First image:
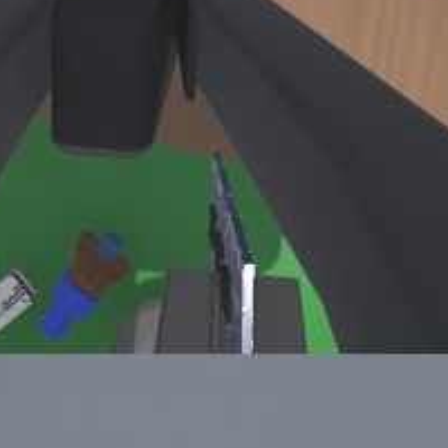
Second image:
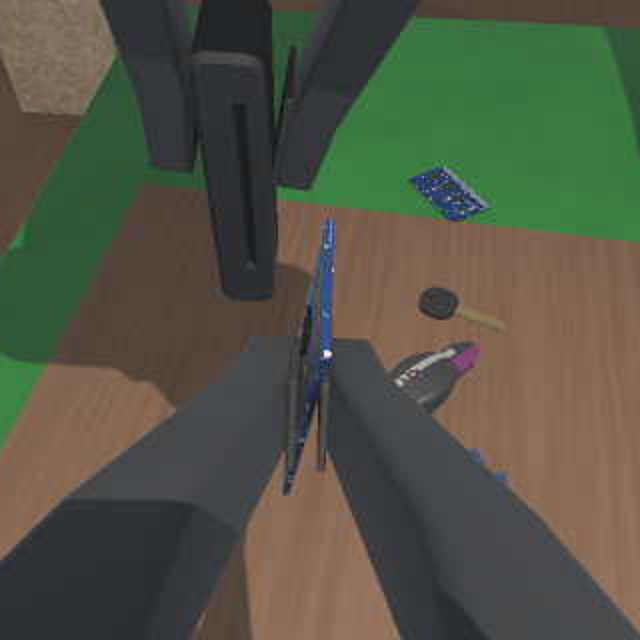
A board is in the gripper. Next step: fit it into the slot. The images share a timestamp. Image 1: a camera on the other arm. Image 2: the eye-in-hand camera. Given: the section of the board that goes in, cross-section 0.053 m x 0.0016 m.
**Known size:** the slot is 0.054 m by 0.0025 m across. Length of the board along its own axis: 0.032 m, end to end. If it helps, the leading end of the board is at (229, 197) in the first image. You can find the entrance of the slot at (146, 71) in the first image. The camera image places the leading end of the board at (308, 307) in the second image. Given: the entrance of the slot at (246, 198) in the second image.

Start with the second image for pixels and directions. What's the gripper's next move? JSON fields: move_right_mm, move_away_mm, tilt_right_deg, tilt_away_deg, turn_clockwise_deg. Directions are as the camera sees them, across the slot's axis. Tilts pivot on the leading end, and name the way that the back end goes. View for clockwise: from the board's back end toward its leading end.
{"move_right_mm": -16.2, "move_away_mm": -3.9, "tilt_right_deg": 0, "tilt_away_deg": 6, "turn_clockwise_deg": -7}

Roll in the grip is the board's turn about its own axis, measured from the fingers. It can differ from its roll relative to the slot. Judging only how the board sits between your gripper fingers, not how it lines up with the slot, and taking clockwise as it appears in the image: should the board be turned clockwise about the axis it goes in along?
No

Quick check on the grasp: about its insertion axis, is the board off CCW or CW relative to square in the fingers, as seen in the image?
CW
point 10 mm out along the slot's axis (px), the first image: (145, 124)
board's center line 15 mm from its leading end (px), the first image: (228, 274)
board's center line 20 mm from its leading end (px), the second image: (305, 384)
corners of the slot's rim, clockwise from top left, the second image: (231, 104), (244, 104), (256, 268), (247, 268)
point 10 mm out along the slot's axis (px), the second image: (241, 232)
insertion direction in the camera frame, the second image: [0.05, -0.85, 0.52]
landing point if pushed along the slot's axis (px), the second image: (314, 216)
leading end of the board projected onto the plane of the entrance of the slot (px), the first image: (234, 67)

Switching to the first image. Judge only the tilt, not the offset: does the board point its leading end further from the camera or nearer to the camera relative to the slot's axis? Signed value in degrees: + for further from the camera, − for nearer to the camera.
6

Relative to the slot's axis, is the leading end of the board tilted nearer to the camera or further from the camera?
further
